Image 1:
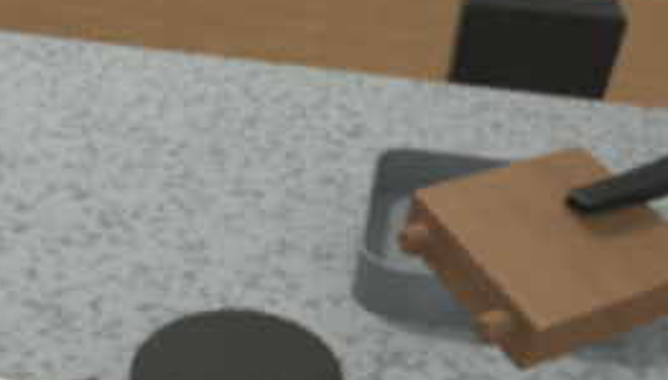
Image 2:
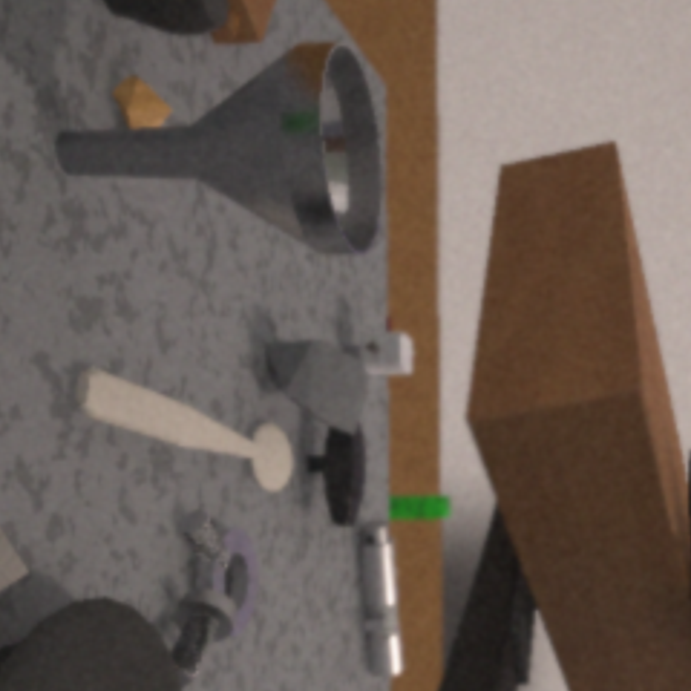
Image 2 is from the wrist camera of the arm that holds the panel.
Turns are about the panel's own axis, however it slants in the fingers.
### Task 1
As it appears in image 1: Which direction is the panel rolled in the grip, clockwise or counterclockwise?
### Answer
Clockwise
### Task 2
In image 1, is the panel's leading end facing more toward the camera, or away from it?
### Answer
Toward
